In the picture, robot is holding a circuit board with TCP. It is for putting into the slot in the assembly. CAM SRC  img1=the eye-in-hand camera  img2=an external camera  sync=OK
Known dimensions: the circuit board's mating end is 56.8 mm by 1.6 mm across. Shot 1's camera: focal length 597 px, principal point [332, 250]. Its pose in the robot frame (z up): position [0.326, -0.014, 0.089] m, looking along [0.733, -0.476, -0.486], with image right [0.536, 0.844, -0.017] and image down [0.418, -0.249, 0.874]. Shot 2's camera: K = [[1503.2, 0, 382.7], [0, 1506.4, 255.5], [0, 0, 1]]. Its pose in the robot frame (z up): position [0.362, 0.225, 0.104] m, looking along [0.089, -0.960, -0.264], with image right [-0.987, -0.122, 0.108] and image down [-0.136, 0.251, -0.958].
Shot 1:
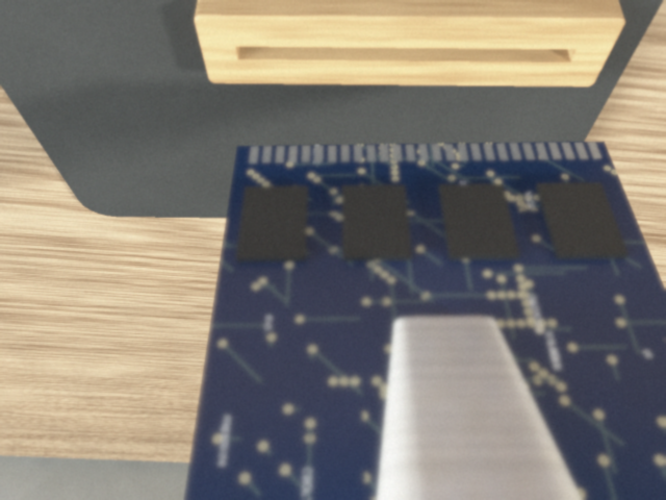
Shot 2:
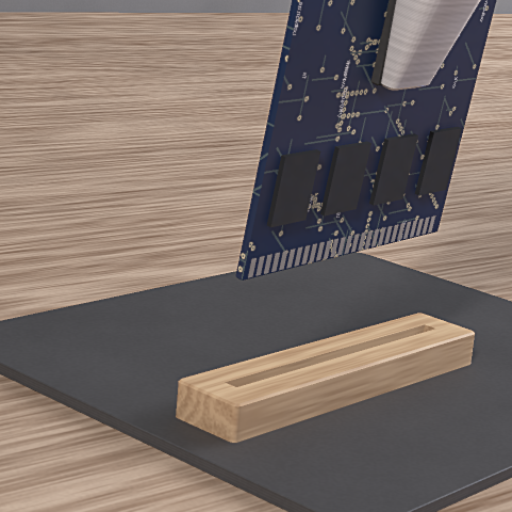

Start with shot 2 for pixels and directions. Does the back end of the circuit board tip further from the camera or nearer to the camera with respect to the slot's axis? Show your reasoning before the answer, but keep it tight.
If it were straight, the circuit board would be seen about 75° from end-on
It's seen about 68° from end-on
Its back end leans 75 - 68 = 7° nearer to the camera, so its leading end points further from the camera
Answer: nearer
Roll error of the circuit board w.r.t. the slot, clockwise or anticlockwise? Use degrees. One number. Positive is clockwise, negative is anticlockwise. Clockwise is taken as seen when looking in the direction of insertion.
-1
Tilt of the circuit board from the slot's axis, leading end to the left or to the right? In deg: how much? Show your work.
Leading end at [344, 253]
30 mm back along its center line: [379, 101]
If it were straight, that would be at [360, 94]
The difference has a component of 18.9 px to the right
At about 5.55 px/mm, that's 18.9 / 5.55 = 3.4 mm
Its back end leans asin(3.4 / 30) = 7° that way, so its leading end points to the left
Answer: left, 7°
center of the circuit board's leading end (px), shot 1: [419, 146]
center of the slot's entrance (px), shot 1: [404, 54]
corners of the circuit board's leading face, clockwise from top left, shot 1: [242, 145], [598, 140], [594, 148], [243, 152]
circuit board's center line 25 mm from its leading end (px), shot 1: [435, 276]
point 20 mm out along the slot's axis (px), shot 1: [410, 145]
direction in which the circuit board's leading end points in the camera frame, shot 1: [0.00, -0.79, 0.62]
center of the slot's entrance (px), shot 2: [338, 353]
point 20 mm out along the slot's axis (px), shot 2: [349, 252]
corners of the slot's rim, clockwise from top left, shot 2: [224, 382], [424, 324], [436, 328], [236, 387]
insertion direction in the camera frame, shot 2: [-0.11, 0.96, 0.26]
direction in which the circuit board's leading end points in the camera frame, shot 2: [-0.22, 0.90, 0.37]
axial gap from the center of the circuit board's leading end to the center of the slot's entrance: 20.1 mm
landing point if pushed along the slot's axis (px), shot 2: [333, 354]
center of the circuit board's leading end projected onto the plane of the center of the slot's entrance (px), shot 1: [412, 54]
